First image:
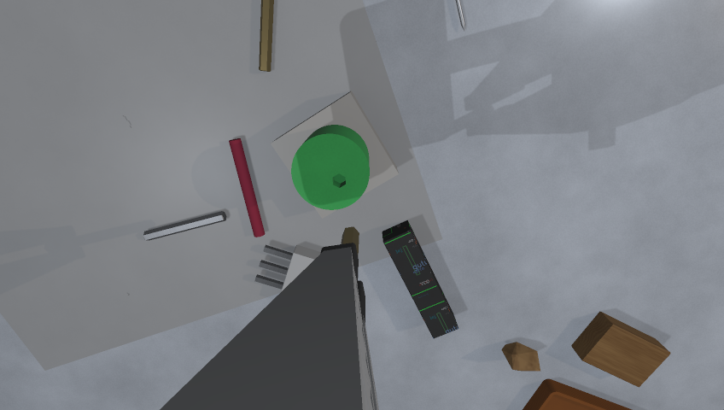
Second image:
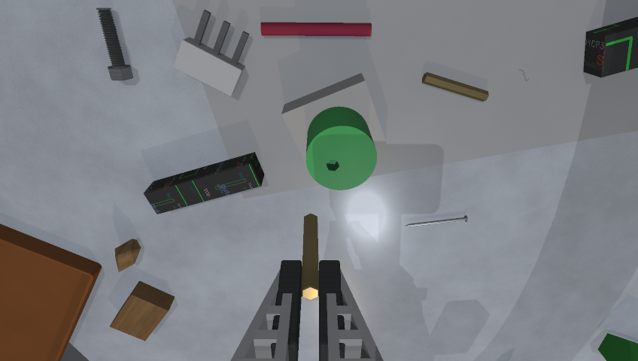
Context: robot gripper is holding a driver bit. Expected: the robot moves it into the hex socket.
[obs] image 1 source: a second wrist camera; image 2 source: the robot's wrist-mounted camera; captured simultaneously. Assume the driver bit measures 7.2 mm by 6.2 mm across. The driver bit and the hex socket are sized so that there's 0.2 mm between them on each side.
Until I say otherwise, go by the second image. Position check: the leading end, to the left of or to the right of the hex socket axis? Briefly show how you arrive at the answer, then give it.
Leading end at [310, 219], hex socket at [332, 165]
Gap along the axis ≈ 43.6 mm
Pushed straight in, it lands at [312, 174]
Its miss has a component of 21.0 px left
Scale that way ≈ 1.76 px/mm
Offset = 21.0 / 1.76 = 11.9 mm
So: left
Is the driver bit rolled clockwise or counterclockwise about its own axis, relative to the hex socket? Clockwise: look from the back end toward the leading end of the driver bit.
clockwise
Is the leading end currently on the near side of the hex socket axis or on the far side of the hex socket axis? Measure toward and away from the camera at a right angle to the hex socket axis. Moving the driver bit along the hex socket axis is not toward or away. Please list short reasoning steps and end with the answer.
The second image: leading end at [310, 219], hex socket at [332, 165]
The first image: leading end at [350, 233], hex socket at [339, 180]
Let g be the gap along the axis, d the offset away from the second image's camera, and s the offset to the right in the second image
s ≈ -12.0 mm
In the second image it looks 23.8 mm out along the axis: 0.45 g + 0.89 d + 0.06 s = 23.8
In the first image it looks 20.1 mm out along the axis: 0.27 g - 0.41 d - 0.87 s = 20.1
Solving: g = 43.9 mm, d = 5.4 mm
So: far side
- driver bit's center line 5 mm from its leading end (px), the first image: [350, 238]
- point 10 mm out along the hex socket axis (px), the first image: [337, 186]
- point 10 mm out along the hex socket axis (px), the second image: [333, 173]
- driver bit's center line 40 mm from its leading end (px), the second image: [310, 283]
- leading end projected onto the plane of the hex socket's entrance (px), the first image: [353, 200]
